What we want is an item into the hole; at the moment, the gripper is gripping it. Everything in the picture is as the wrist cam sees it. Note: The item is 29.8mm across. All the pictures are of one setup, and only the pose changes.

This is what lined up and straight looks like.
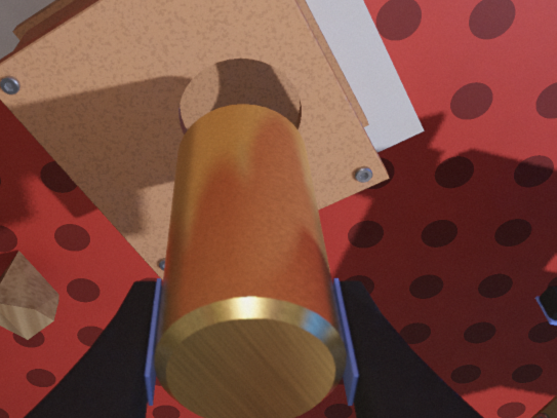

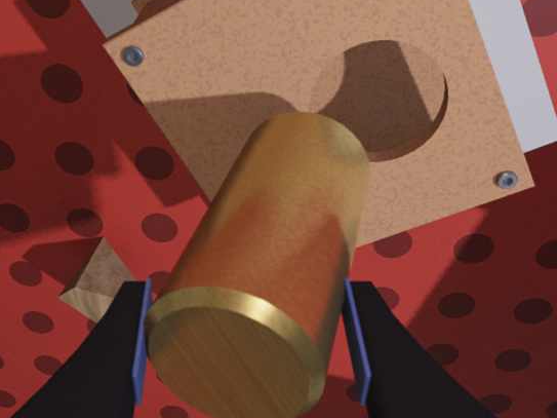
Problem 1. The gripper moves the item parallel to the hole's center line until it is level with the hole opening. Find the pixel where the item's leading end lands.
[306, 140]
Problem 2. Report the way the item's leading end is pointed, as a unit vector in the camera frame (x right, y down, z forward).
[0.30, -0.54, 0.79]

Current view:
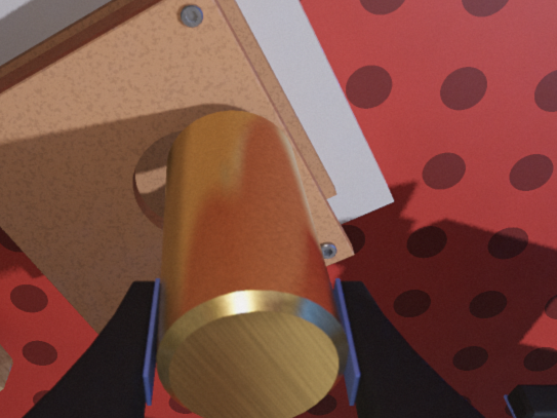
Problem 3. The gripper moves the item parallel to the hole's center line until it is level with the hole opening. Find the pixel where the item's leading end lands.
[230, 158]
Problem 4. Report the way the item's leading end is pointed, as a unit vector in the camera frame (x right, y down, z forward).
[-0.05, -0.55, 0.83]
